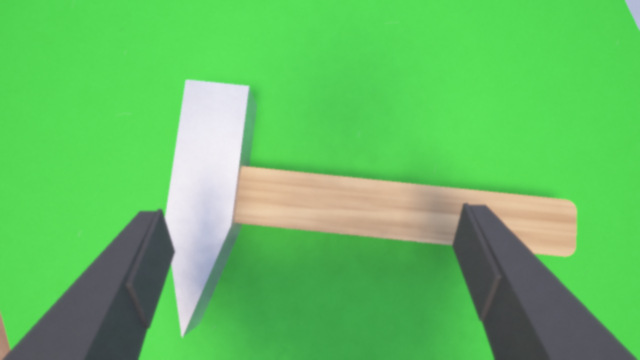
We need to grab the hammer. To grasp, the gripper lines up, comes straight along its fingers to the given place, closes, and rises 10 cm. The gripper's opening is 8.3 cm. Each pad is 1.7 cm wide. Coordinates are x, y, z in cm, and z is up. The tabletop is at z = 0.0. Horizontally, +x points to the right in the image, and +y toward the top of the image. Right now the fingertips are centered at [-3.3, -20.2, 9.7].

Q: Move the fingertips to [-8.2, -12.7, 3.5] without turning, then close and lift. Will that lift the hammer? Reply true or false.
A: false

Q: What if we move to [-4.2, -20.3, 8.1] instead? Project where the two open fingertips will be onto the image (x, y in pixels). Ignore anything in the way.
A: [158, 233] and [414, 228]

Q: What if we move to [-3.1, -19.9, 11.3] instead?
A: [159, 216] and [486, 210]

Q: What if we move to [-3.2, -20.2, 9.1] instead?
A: [181, 230] and [455, 225]
